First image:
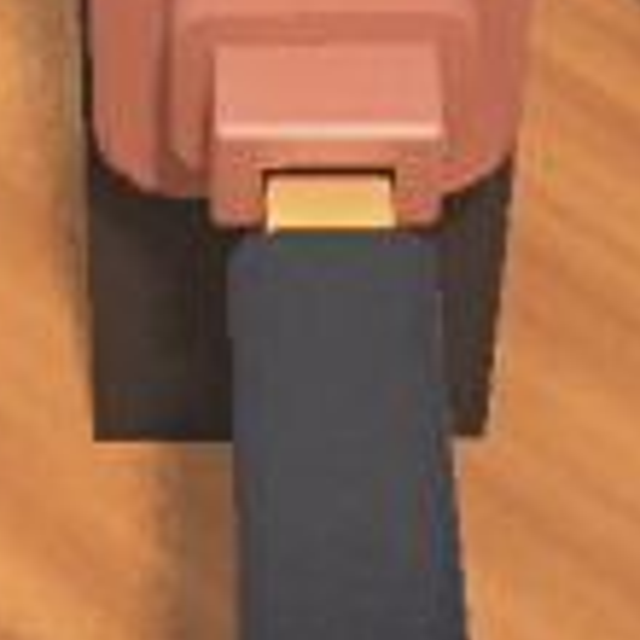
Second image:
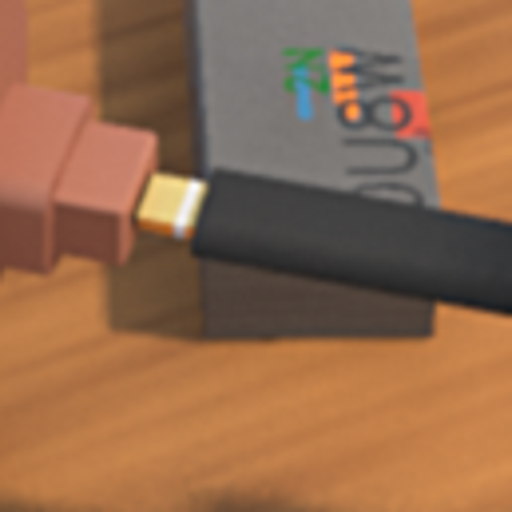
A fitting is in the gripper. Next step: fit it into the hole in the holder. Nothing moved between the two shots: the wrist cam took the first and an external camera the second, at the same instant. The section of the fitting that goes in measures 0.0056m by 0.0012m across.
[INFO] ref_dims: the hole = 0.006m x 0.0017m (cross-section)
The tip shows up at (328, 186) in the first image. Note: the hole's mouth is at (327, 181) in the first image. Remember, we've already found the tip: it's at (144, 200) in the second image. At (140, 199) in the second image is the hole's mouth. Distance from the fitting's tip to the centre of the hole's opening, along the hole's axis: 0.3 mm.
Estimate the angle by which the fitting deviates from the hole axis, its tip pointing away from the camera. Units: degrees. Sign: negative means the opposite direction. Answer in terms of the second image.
0.0
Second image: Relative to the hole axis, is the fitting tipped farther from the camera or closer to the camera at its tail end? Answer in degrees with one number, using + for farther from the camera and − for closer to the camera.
0.0
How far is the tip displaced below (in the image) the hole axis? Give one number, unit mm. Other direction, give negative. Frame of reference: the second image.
0.0
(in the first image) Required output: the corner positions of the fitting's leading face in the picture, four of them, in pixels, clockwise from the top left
(268, 177), (388, 176), (387, 195), (267, 196)
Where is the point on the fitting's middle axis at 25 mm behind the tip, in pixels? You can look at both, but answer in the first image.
(351, 608)
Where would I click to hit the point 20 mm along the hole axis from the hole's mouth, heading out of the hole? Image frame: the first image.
(346, 508)
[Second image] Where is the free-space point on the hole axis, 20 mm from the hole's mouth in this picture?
(373, 243)
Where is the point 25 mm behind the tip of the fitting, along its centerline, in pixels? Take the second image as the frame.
(437, 255)
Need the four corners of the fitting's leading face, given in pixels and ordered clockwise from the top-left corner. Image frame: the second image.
(153, 174), (153, 184), (136, 227), (136, 216)
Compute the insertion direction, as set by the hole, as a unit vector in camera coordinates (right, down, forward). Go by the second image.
[-0.96, -0.17, 0.21]
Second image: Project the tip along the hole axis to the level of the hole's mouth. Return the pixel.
(140, 199)
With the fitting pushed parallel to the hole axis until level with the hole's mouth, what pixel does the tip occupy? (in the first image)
(327, 181)
